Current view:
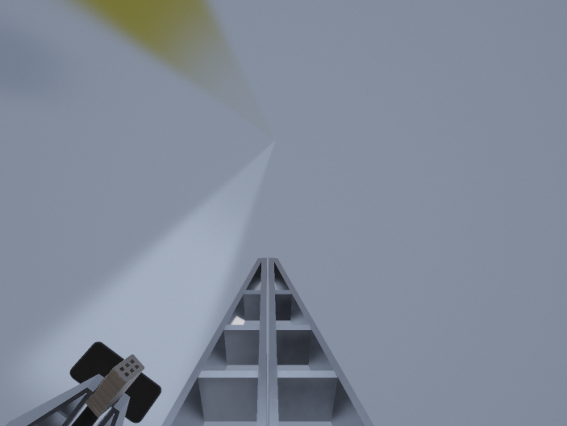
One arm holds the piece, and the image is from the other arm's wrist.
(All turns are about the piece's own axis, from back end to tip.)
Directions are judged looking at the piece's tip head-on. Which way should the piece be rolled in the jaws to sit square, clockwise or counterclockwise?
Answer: counterclockwise
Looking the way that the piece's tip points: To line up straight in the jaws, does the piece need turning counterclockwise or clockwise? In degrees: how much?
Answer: clockwise, 13 deg
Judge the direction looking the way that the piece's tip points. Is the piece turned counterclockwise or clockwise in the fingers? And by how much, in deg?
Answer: counterclockwise, 13 deg
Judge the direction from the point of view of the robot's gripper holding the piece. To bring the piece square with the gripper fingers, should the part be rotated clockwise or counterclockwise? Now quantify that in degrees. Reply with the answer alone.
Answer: clockwise, 13 deg
